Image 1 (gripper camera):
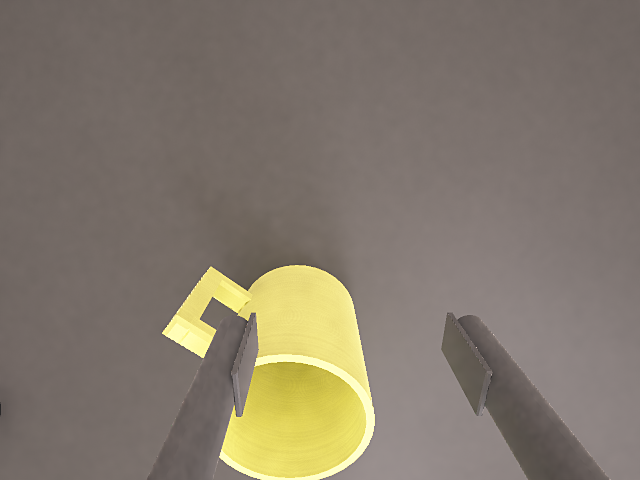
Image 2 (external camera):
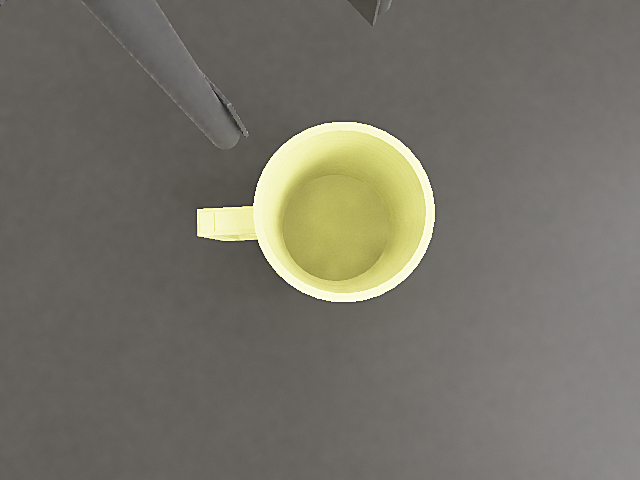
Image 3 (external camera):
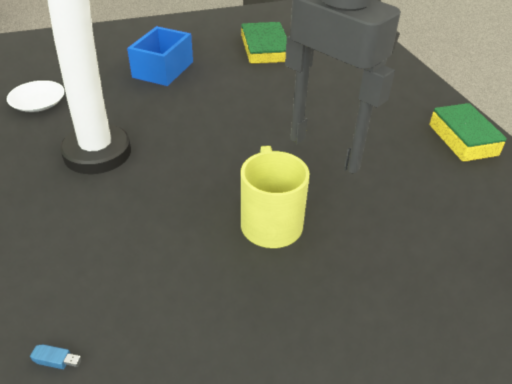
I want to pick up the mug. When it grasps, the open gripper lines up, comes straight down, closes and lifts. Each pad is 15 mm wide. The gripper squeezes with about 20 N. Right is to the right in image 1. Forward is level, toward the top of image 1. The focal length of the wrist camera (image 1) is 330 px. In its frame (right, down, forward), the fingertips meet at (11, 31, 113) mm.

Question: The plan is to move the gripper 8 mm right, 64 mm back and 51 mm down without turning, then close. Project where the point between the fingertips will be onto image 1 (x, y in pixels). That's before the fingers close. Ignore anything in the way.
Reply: (353, 371)

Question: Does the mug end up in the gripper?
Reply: Yes

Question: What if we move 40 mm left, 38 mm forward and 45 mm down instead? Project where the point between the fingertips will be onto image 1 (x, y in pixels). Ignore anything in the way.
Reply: (251, 193)

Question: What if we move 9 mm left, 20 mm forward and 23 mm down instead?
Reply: (323, 251)

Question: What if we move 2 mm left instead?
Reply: (344, 331)

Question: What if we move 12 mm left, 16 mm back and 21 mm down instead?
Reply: (316, 333)

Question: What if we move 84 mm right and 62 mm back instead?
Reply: (550, 455)

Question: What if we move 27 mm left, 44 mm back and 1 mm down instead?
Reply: (277, 423)

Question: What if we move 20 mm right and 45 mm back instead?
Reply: (398, 426)

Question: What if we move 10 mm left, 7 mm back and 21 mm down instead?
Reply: (320, 314)
